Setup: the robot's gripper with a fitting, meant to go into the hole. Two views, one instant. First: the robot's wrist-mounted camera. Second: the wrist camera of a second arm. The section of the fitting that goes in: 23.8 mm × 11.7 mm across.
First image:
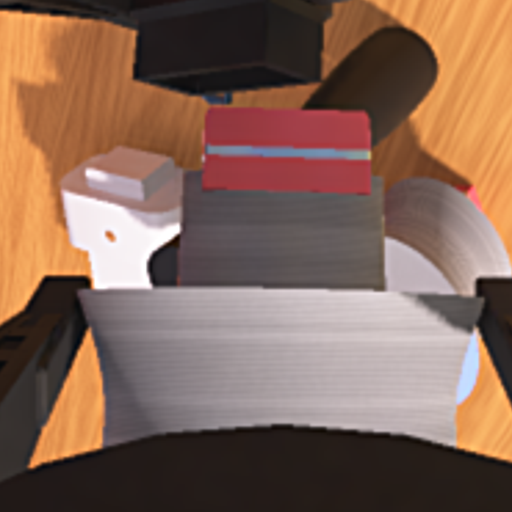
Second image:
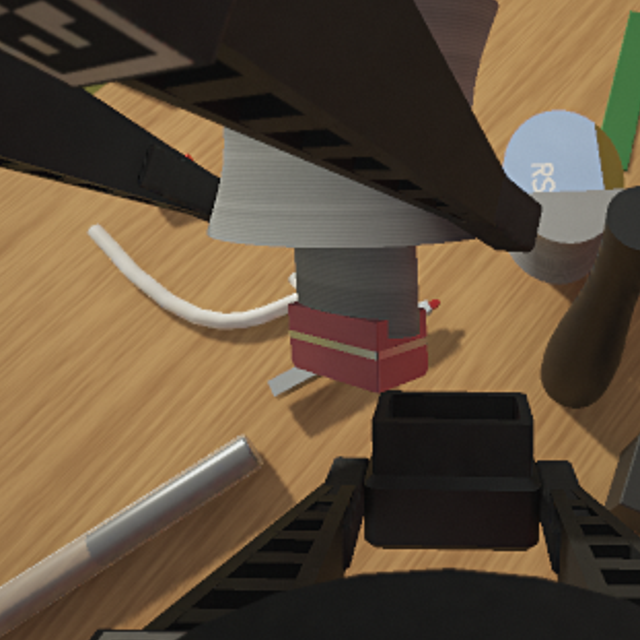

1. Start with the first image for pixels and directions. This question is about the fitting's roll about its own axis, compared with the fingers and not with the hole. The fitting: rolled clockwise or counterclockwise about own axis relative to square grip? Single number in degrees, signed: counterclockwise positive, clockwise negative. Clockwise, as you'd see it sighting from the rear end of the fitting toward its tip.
-5
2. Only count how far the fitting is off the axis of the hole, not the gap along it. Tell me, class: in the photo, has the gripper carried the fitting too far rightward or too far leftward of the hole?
It has carried it too far rightward.
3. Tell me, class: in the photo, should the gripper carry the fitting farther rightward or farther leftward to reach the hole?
It should carry it farther leftward.
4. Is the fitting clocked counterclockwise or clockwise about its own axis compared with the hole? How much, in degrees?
Clockwise, 41 degrees
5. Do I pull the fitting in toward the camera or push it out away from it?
Push it out away from the camera, 15.1 mm.
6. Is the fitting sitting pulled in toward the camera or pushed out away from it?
Pulled in toward the camera, 15.1 mm.
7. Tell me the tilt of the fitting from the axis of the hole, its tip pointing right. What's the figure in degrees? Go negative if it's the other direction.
-1
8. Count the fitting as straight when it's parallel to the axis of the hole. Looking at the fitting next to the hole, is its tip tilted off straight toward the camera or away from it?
Its tip is tilted off away from the camera.
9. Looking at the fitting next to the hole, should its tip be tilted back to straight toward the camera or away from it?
Its tip should be tilted back toward the camera.
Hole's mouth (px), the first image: (225, 80)
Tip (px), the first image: (284, 117)
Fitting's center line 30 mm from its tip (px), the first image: (281, 329)
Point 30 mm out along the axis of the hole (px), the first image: (214, 266)
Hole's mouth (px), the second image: (453, 406)
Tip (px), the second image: (358, 371)
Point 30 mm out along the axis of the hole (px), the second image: (455, 246)
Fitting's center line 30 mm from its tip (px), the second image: (349, 201)
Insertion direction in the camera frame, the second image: [-0.01, 0.99, 0.15]
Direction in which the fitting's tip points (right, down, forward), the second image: [0.03, 0.99, 0.16]
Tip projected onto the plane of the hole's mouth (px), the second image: (358, 416)
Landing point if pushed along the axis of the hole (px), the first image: (287, 62)
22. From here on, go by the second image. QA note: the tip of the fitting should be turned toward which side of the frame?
Left
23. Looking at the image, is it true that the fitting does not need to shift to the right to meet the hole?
No
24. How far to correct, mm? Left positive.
-17.3 mm
